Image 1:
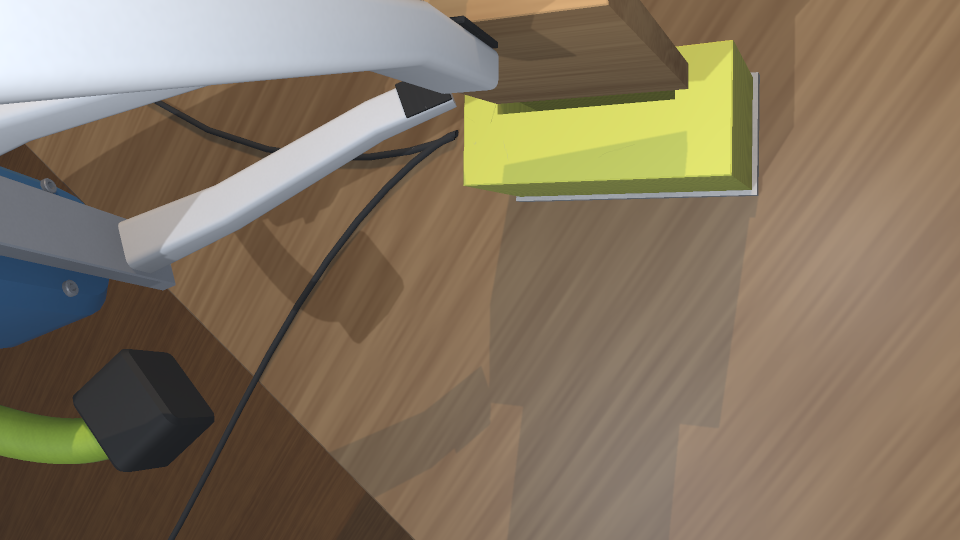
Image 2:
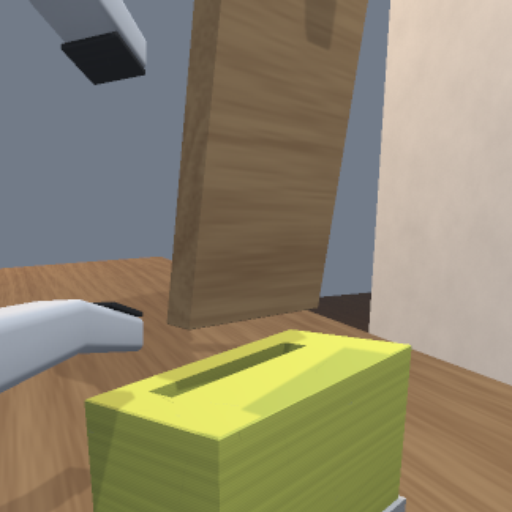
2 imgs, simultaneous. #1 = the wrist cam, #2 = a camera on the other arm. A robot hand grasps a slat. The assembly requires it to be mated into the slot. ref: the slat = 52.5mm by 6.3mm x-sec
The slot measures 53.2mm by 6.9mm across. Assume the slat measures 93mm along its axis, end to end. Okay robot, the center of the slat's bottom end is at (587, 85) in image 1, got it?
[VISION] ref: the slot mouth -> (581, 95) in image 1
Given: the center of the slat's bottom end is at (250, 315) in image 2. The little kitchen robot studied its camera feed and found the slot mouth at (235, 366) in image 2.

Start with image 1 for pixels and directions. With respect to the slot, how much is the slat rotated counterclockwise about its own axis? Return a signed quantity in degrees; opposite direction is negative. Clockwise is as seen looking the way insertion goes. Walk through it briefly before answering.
Across its tip, its midline runs from (587, 73) to (588, 97)
Matched to the slot, that would run from (587, 73) to (588, 97)
So it's rolled about 0°
Final answer: 0
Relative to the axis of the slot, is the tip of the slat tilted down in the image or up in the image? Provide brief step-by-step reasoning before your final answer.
Tip at (587, 85)
50 mm back along its center line: (527, 53)
If it were straight, that would be at (510, 32)
The difference has a component of 22.6 px down in the image
At about 4.83 px/mm, that's 22.6 / 4.83 = 4.7 mm
Its tail end leans asin(4.7 / 50) = 5° that way, so its tip points up in the image
Final answer: Up
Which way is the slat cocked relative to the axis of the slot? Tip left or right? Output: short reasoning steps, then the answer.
Tip at (587, 85)
50 mm back along its center line: (527, 53)
If it were straight, that would be at (510, 32)
The difference has a component of 16.9 px right
At about 4.48 px/mm, that's 16.9 / 4.48 = 3.8 mm
Its tail end leans asin(3.8 / 50) = 4° that way, so its tip points left
Final answer: Left
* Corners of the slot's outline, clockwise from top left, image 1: (497, 91), (675, 73), (674, 99), (497, 114)
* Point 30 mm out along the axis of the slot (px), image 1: (541, 70)
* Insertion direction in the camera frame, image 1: [0.45, 0.01, 0.89]
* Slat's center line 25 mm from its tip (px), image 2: (264, 206)
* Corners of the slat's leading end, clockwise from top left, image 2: (166, 324), (296, 304), (317, 308), (189, 330)
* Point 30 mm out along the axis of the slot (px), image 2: (235, 237)
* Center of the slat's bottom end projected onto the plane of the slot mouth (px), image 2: (250, 360)
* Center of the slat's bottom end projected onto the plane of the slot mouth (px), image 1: (600, 93)
